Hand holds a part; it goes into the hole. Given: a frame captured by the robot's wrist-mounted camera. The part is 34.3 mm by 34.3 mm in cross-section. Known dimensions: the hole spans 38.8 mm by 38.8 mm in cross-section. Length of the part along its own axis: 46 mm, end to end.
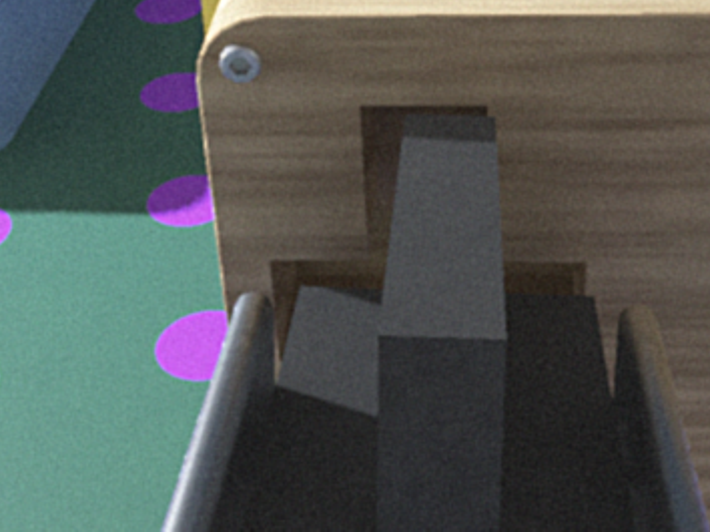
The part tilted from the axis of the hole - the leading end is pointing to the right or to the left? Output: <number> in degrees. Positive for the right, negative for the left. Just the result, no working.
0.3
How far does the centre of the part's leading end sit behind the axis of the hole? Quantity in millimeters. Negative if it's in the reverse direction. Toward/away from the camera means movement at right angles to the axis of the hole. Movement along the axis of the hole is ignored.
-3.3
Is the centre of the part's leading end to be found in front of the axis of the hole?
Yes
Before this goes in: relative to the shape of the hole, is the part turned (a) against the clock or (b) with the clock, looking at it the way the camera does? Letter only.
b
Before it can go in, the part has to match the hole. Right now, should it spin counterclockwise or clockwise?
counterclockwise
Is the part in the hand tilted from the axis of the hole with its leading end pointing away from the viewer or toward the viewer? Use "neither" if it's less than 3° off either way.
Away
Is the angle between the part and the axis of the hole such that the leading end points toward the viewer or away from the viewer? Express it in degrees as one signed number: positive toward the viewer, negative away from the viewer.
-9.7
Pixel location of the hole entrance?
(426, 242)
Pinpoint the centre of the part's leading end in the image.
(447, 252)
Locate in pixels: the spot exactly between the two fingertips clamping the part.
(443, 361)
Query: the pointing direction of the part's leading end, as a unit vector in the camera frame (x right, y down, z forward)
[0.05, -0.33, 0.94]
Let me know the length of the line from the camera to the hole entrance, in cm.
15.9 cm
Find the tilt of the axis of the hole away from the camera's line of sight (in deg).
37.5°
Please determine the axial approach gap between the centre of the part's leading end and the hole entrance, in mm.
6.0 mm
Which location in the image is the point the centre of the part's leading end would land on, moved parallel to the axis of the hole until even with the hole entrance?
(448, 221)
